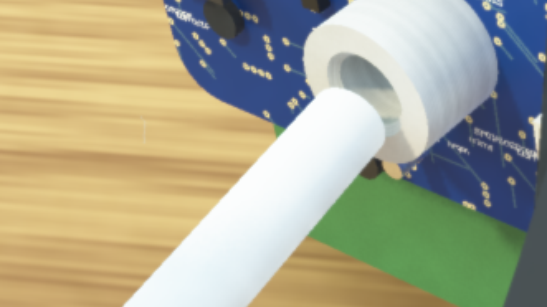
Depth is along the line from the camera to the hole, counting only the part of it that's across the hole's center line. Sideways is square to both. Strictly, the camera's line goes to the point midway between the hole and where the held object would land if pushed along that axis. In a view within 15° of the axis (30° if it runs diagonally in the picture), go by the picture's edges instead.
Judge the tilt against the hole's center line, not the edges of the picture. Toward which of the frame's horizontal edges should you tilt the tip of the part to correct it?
Toward the bottom edge
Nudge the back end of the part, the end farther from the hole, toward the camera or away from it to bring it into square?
Away from it
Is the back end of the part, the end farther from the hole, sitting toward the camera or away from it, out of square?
Toward the camera
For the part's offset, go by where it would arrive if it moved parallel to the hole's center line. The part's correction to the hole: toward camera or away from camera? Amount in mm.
Toward camera, 1.7 mm.
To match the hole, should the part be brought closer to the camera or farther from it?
Closer
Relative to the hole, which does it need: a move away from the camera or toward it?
toward
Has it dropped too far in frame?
Yes
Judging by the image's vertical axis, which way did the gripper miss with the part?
Down
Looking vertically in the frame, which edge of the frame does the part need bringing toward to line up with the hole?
The top edge
